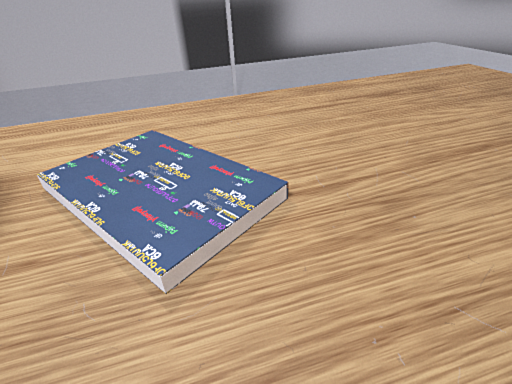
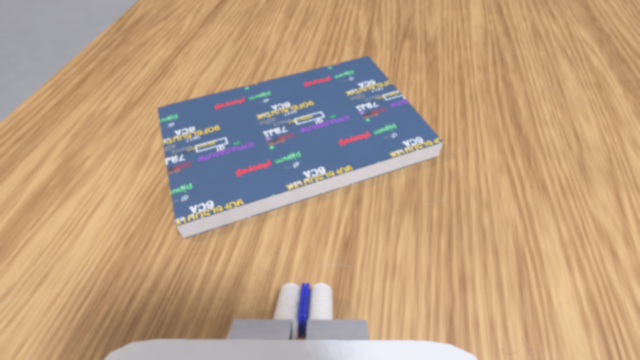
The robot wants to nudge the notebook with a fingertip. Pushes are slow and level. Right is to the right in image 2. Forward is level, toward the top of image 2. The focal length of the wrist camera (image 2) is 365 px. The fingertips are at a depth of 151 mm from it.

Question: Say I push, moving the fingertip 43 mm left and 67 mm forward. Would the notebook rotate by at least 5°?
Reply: Yes.

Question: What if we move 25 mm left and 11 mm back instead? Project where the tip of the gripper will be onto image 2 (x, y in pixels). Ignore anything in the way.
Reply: (243, 319)
